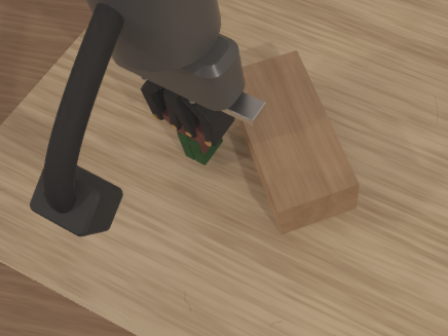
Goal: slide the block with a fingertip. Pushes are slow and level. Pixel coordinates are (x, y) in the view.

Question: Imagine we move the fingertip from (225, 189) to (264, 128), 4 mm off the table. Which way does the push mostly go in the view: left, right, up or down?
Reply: up

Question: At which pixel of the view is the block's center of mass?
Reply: (289, 139)

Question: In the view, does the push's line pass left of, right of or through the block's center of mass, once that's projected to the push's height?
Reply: Left of it

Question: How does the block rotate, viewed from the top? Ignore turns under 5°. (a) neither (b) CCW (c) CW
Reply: c
